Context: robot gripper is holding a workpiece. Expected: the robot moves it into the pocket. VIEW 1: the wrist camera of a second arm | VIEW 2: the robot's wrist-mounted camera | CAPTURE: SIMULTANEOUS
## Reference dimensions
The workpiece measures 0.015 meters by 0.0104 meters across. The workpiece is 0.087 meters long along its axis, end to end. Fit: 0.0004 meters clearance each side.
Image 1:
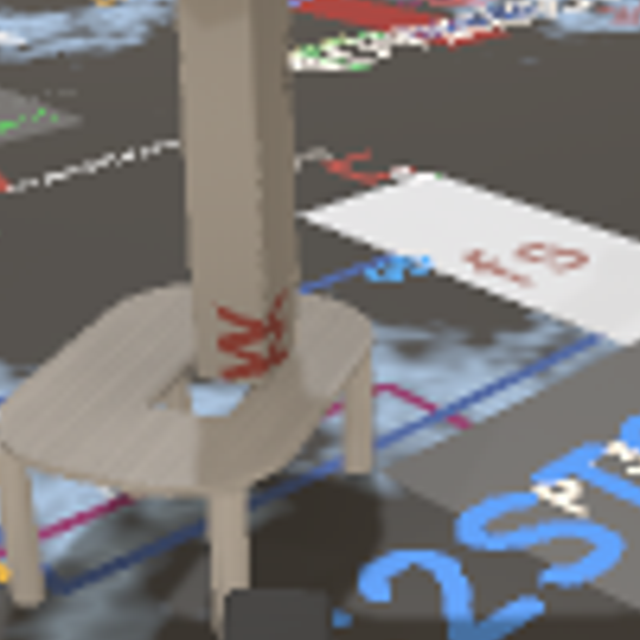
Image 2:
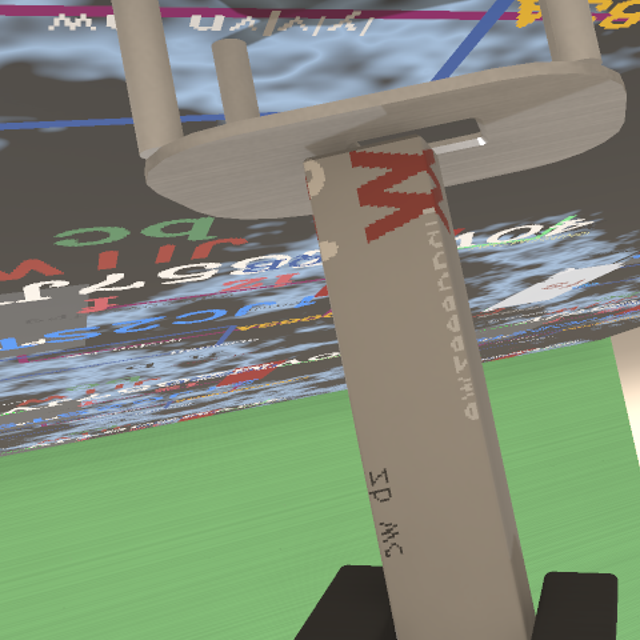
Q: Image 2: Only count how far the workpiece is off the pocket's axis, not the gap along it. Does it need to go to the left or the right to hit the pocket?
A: right
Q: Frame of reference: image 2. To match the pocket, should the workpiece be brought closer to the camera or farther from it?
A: Farther
